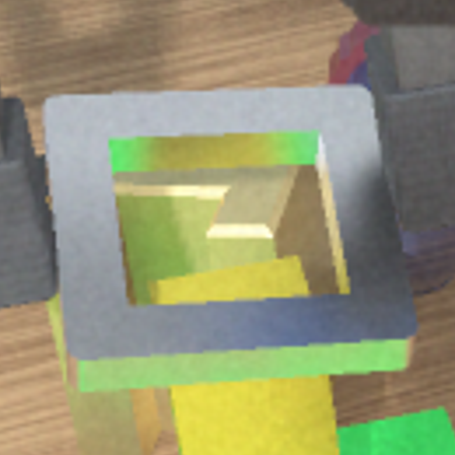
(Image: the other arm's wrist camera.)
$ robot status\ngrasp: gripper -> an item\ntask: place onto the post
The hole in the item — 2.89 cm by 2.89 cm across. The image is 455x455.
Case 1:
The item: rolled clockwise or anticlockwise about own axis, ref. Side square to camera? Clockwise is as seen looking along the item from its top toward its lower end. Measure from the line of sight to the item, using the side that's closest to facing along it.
anticlockwise

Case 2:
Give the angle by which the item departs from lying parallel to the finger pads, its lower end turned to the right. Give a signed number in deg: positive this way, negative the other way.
-9

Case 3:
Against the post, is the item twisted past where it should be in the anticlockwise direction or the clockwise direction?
clockwise

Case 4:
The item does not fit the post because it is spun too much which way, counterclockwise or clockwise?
clockwise

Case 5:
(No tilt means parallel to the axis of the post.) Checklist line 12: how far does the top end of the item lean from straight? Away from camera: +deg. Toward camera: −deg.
-18°

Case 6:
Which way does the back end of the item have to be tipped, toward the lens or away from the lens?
Away from the lens

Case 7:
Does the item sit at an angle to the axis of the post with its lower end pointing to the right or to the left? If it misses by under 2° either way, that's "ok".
left

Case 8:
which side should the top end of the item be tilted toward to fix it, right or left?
left

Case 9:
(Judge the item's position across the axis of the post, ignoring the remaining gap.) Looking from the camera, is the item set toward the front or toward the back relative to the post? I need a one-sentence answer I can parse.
It is set toward the front.

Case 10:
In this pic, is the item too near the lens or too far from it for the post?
Too near
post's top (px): (234, 310)
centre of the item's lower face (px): (225, 248)
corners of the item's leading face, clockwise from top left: (42, 130), (365, 118), (415, 369), (68, 394)
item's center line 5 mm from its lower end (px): (227, 225)
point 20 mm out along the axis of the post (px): (215, 191)
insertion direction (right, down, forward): [0.01, 0.80, 0.61]
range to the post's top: 34.1 cm
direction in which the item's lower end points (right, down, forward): [-0.20, 0.59, 0.78]
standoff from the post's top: 12.4 mm
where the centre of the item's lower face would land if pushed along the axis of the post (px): (237, 321)
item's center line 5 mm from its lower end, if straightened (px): (220, 217)
